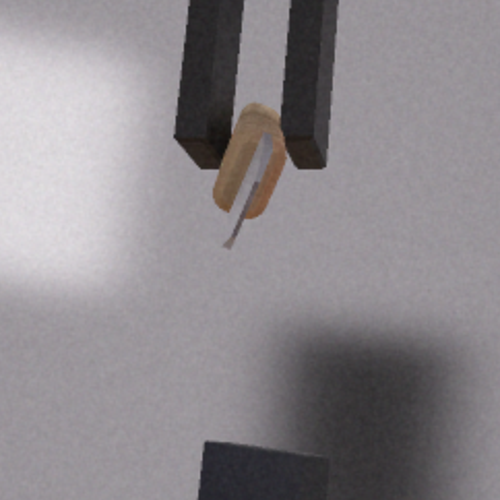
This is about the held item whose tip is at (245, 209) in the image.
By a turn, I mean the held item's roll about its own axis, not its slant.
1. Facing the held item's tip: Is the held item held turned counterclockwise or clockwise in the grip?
Clockwise
